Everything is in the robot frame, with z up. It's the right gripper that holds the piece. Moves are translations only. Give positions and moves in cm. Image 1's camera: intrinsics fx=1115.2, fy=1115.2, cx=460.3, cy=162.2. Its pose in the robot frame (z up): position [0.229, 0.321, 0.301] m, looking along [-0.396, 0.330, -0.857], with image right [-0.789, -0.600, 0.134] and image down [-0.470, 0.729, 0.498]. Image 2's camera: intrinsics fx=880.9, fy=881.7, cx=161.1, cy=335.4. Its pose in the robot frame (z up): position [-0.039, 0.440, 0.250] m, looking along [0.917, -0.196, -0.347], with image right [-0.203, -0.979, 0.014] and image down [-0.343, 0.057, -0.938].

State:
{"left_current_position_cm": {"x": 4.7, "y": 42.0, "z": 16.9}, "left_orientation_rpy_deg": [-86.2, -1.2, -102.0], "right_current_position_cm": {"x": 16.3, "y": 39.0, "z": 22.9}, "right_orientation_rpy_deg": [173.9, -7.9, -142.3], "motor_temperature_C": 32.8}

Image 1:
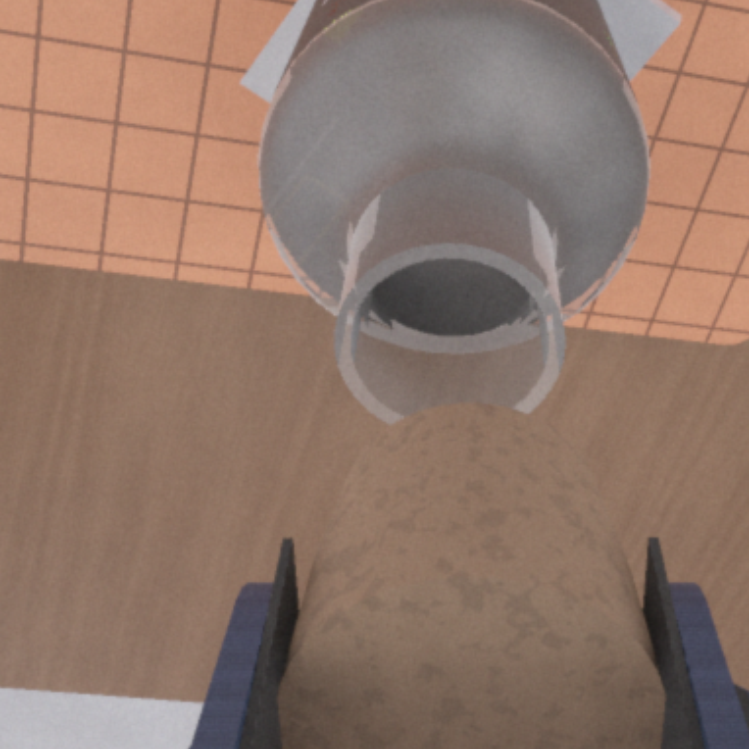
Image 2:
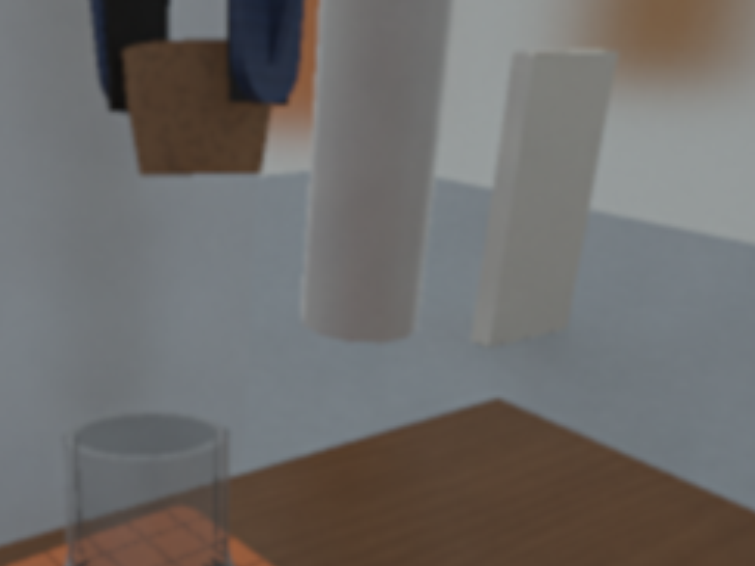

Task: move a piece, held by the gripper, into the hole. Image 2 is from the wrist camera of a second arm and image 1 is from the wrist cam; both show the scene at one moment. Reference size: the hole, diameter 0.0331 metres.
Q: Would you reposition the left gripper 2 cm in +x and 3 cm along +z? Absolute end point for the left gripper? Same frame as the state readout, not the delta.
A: {"x": 6.7, "y": 42.0, "z": 19.9}
